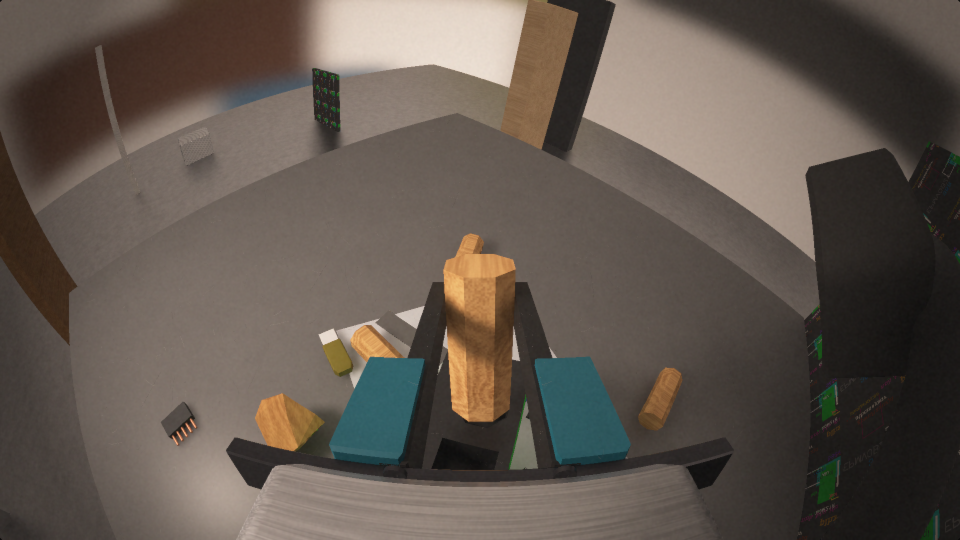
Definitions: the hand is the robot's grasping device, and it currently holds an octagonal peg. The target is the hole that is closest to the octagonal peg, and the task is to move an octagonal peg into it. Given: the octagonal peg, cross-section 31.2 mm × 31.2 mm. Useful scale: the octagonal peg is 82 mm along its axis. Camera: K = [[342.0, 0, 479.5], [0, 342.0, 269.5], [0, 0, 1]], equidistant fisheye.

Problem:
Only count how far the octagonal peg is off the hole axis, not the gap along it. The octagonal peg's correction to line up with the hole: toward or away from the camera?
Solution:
Away
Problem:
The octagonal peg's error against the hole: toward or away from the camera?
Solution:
Toward
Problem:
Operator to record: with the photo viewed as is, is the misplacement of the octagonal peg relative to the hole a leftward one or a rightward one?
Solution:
Leftward
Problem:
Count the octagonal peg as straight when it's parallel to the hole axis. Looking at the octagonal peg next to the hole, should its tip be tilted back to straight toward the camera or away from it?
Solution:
Its tip should be tilted back away from the camera.
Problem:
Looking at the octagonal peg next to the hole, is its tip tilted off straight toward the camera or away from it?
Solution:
Its tip is tilted off toward the camera.
